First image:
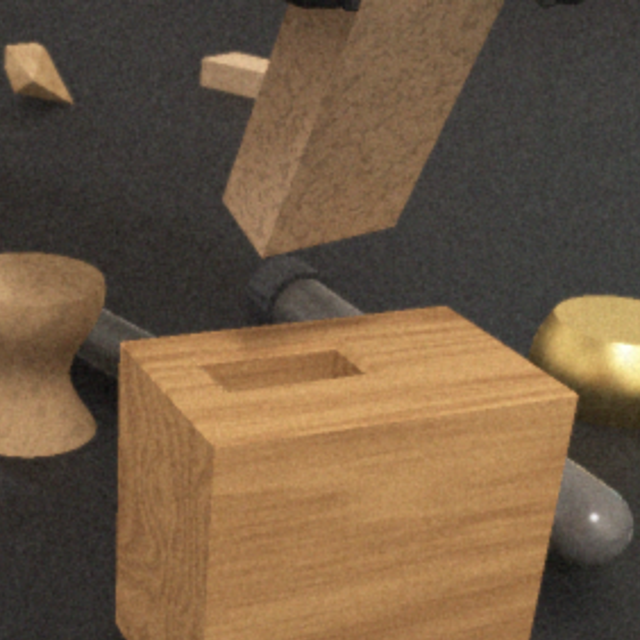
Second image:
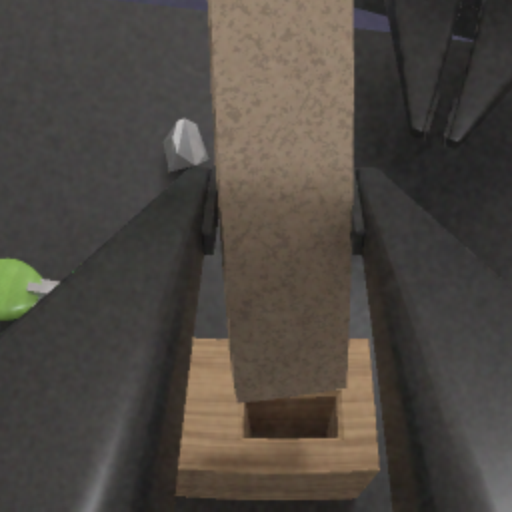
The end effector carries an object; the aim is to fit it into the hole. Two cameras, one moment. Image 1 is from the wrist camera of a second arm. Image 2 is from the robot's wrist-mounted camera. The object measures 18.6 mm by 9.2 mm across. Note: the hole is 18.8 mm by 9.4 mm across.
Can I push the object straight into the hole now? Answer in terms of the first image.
Not yet. Swing the object's upper end 14° left and 25° to the far side, pivoting on its tip. Turn it 11° clockwise, as seen from its upper end. Shift the object 1.4 mm left and 1.1 mm to the far side. Then slide it straight in.
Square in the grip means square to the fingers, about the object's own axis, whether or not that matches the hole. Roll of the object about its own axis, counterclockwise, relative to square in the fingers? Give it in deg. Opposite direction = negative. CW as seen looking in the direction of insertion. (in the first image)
10
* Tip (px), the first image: (309, 213)
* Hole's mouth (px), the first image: (285, 364)
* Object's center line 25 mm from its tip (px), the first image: (385, 29)
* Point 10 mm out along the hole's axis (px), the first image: (291, 286)
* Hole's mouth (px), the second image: (290, 416)
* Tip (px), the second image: (287, 379)
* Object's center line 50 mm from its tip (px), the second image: (280, 109)
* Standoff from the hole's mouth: 19.2 mm
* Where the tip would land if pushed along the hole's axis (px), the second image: (287, 409)
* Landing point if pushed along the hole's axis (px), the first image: (296, 368)
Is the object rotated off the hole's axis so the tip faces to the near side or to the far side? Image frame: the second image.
Near side
